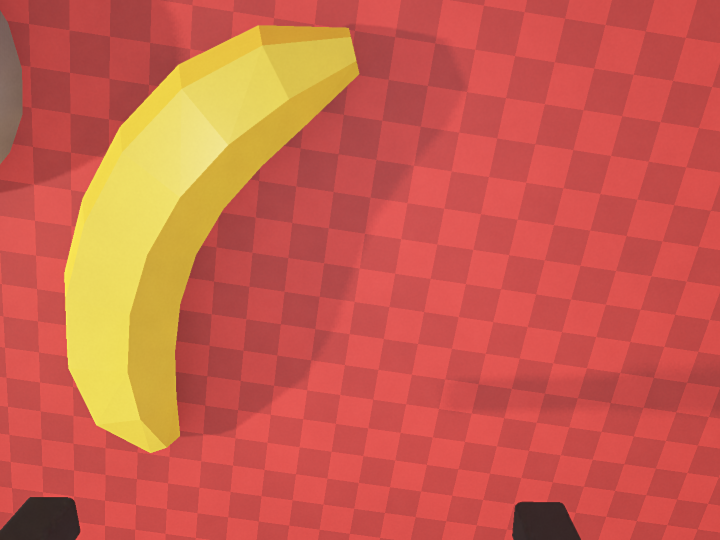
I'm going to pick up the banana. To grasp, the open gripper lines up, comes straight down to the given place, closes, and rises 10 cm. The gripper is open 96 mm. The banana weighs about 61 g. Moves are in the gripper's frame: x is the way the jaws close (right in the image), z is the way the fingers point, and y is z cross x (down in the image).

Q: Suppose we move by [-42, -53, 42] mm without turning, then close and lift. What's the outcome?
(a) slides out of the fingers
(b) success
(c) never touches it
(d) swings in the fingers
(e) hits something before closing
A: b
